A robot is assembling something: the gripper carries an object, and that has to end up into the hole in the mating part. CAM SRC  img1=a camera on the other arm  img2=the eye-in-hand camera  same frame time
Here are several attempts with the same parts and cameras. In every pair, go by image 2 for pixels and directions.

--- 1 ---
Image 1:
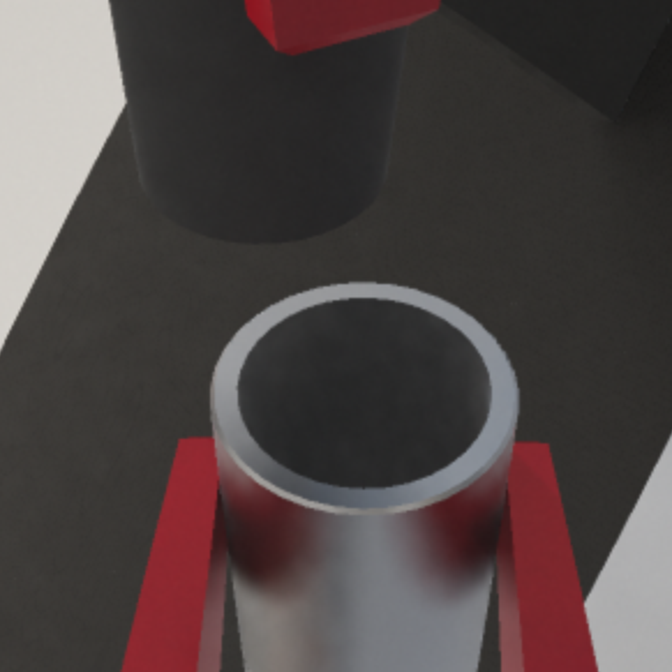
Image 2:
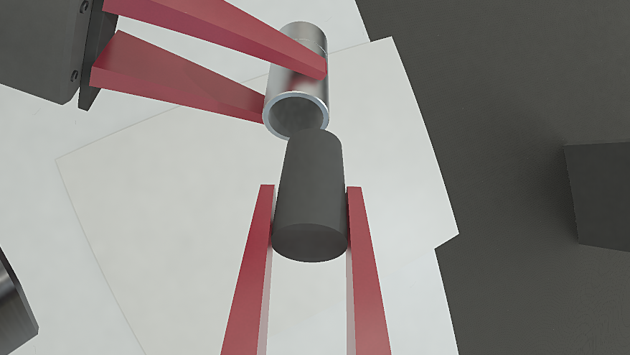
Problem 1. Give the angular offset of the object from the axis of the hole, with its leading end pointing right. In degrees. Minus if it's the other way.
2
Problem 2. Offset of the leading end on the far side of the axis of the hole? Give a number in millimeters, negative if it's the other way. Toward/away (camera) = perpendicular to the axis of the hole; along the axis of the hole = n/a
-5.6
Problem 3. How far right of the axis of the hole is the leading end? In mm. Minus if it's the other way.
7.7
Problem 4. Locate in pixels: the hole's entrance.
[295, 118]
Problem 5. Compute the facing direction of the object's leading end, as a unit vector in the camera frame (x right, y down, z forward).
[0.06, -0.79, 0.61]

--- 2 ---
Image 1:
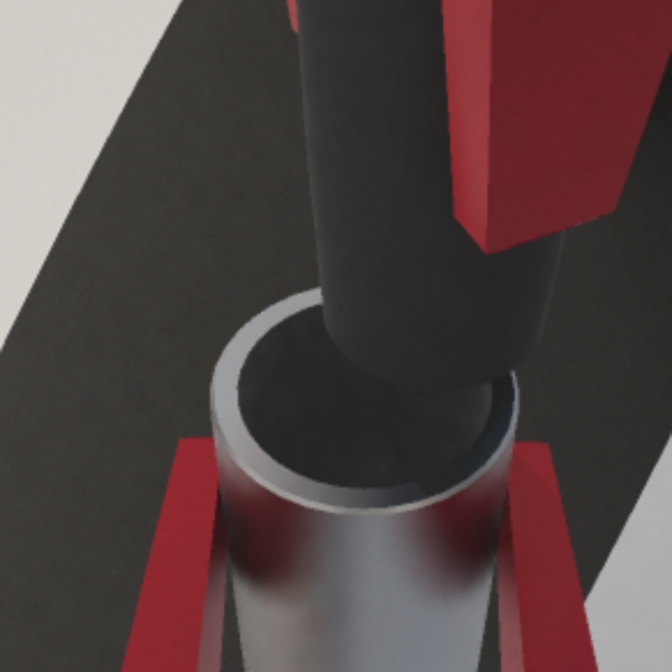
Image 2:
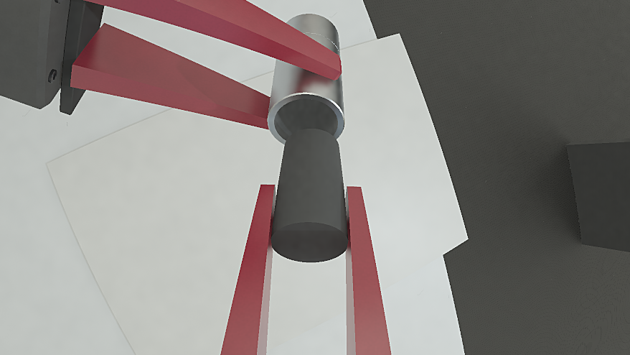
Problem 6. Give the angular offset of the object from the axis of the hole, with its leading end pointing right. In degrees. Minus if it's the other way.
0
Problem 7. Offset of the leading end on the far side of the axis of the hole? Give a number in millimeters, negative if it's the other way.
8.2
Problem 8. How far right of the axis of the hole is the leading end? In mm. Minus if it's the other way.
2.4
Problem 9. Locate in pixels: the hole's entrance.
[306, 123]
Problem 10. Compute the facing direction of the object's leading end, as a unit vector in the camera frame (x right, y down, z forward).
[0.03, -0.78, 0.63]

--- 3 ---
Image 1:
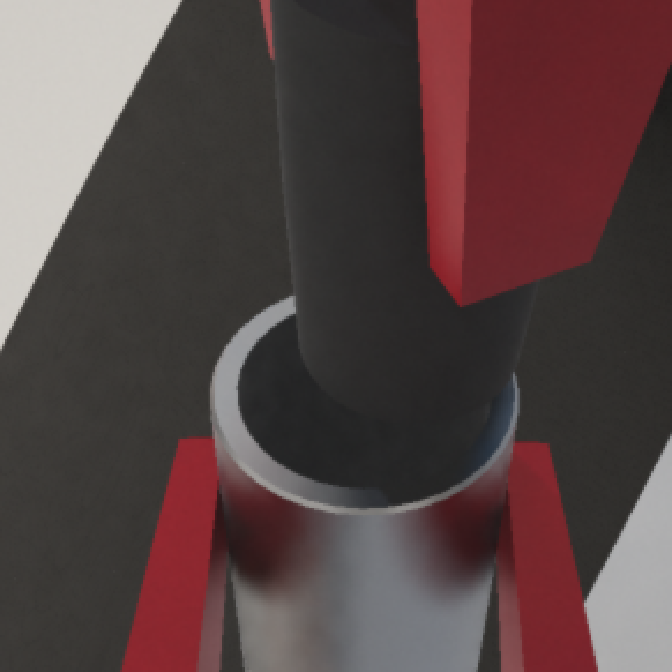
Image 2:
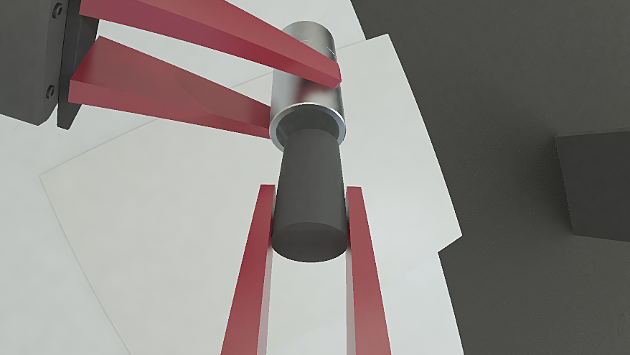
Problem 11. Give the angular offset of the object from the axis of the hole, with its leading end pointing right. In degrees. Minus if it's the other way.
3
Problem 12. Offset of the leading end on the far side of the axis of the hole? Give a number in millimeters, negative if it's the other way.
5.4
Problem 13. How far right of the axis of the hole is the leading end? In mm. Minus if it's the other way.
1.3
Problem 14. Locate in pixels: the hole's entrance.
[307, 132]
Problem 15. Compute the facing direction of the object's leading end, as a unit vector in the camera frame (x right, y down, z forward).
[0.03, -0.78, 0.63]
